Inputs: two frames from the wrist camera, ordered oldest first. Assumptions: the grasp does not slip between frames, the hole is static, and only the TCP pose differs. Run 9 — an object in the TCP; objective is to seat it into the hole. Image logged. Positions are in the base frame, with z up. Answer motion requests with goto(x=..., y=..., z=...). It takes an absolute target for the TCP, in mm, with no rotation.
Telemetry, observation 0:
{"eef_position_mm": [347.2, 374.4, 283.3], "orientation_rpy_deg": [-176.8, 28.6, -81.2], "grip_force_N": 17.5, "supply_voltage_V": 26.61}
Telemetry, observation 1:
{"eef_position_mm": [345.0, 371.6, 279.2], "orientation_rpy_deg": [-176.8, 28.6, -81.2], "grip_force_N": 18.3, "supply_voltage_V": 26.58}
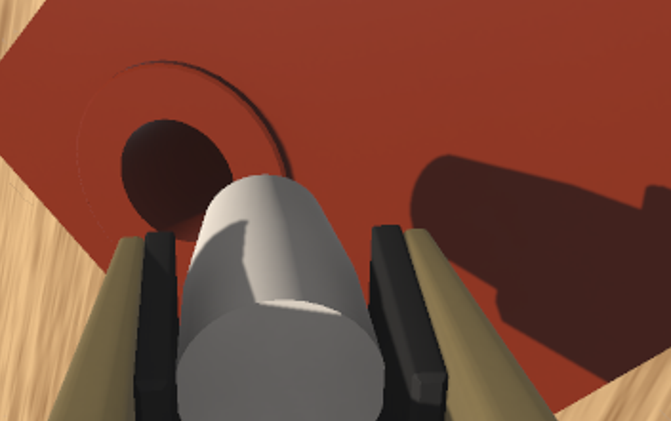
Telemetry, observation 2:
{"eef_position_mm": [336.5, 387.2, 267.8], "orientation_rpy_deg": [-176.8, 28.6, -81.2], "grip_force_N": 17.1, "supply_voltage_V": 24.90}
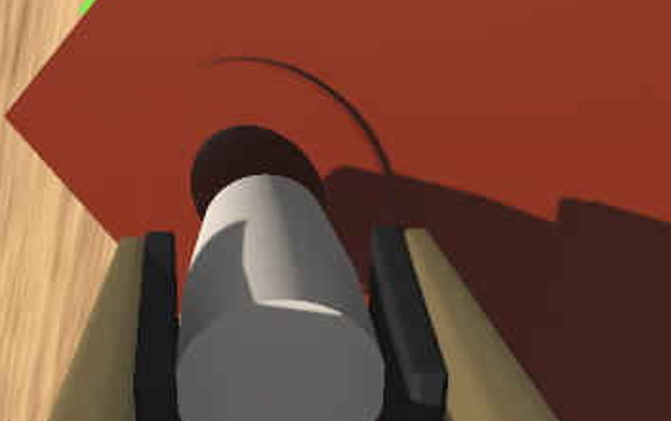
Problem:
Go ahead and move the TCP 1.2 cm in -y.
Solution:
goto(x=336.5, y=375.2, z=267.8)
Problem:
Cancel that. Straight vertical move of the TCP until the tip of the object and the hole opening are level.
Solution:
goto(x=336.5, y=387.2, z=258.6)
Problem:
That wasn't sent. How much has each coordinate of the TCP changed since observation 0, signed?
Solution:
[-10.7, 12.8, -15.5]
